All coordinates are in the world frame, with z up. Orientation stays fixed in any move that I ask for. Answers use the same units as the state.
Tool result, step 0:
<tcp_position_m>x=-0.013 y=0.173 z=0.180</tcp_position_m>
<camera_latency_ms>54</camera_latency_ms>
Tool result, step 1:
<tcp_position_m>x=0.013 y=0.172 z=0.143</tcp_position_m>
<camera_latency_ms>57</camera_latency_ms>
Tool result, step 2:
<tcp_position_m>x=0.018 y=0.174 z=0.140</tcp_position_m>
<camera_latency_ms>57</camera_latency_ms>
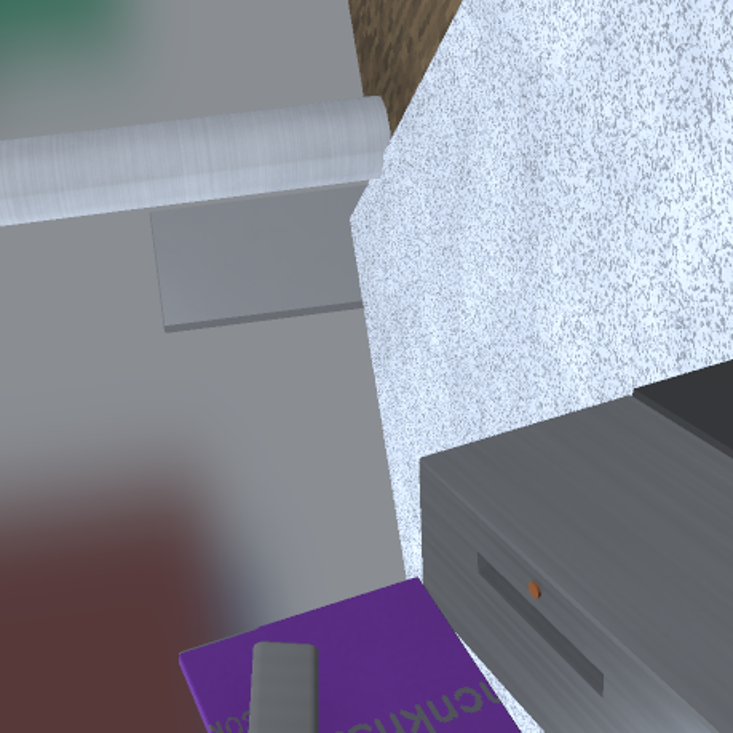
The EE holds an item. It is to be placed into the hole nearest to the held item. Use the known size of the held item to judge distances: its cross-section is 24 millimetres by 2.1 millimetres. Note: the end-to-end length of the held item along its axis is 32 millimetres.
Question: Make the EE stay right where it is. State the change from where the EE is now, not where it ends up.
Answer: x=0.000 y=0.000 z=0.000
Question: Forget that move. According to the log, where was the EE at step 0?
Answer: x=-0.013 y=0.173 z=0.180
